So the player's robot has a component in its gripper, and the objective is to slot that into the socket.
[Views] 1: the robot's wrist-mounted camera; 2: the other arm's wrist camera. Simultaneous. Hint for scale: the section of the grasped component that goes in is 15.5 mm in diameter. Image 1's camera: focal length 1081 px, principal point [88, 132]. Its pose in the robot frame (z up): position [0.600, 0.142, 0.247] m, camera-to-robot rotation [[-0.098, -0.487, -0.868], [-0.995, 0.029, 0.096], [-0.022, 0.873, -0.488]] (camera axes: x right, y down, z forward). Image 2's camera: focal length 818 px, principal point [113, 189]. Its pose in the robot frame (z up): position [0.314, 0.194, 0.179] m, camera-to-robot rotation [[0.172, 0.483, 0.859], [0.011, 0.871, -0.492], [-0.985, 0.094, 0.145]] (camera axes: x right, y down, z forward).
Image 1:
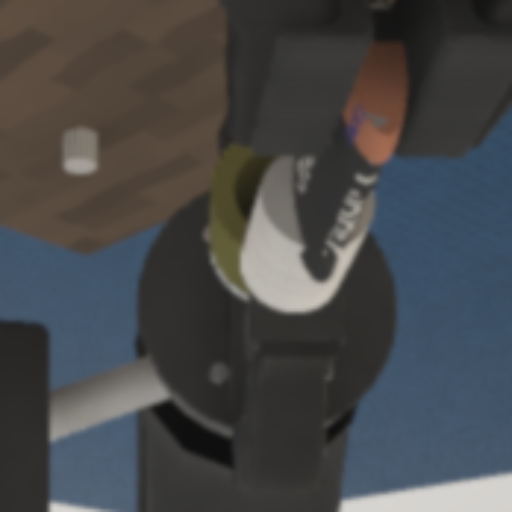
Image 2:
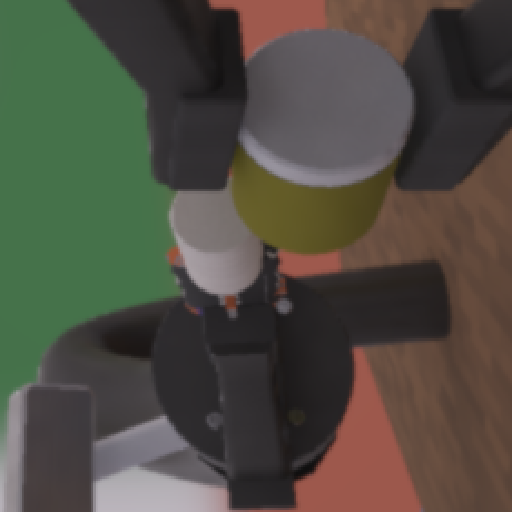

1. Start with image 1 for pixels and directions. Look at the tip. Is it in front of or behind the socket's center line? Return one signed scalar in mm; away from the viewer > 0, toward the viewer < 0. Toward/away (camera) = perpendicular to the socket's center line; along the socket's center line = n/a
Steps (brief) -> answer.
Image 1: tip at [289, 267], socket at [284, 191]
Image 2: tip at [214, 213], socket at [305, 187]
Let g be the gap along the axis, d the offset away from image 1's camera, and s the offset to the right in image 1
s ≈ 3.0 mm
In image 1 it looks -11.5 mm out along the axis: 0.39 g + 0.92 d - 0.02 s = -11.5
In image 2 it looks 7.0 mm out along the axis: 0.5 g - 0.42 d - 0.76 s = 7.0
Solving: g = 6.0 mm, d = -15.0 mm
Final answer: -15.0
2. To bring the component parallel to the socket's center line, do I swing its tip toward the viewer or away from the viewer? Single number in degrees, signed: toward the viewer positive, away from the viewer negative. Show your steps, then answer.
Tip at [289, 267]
50 mm back along its center line: [358, 94]
If it were straight, that would be at [319, 124]
The difference has a component of 38.2 px away from the viewer
At about 7.75 px/mm, that's 38.2 / 7.75 = 4.9 mm
Its back end leans asin(4.9 / 50) = 6° that way, so its tip points toward the viewer
Final answer: -6
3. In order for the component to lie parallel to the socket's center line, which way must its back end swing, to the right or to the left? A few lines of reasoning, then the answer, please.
Tip at [289, 267]
50 mm back along its center line: [358, 94]
If it were straight, that would be at [319, 124]
The difference has a component of 33.3 px to the right
At about 8.95 px/mm, that's 33.3 / 8.95 = 3.7 mm
Its back end leans asin(3.7 / 50) = 4° that way, so its tip points to the left
Final answer: left
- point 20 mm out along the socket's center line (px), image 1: [293, 139]
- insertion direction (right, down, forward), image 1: [0.10, 0.44, 0.89]
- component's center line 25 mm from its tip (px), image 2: [224, 259]
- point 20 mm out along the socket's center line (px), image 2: [296, 240]
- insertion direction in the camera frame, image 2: [-0.11, -0.49, -0.87]
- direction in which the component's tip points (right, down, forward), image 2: [-0.19, -0.40, -0.90]
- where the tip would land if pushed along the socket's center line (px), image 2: [213, 196]
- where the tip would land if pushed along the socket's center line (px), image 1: [287, 279]
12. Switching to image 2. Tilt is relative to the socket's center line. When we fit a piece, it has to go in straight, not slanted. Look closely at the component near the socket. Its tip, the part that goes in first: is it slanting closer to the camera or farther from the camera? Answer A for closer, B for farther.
A
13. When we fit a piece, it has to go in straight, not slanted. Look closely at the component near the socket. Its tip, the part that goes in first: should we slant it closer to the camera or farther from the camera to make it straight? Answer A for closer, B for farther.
B
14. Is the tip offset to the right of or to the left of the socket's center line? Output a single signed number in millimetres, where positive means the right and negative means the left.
-14.9
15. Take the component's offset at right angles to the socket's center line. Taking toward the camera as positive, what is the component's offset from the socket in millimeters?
3.1 mm
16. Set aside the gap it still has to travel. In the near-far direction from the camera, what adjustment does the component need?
Move it farther from the camera.
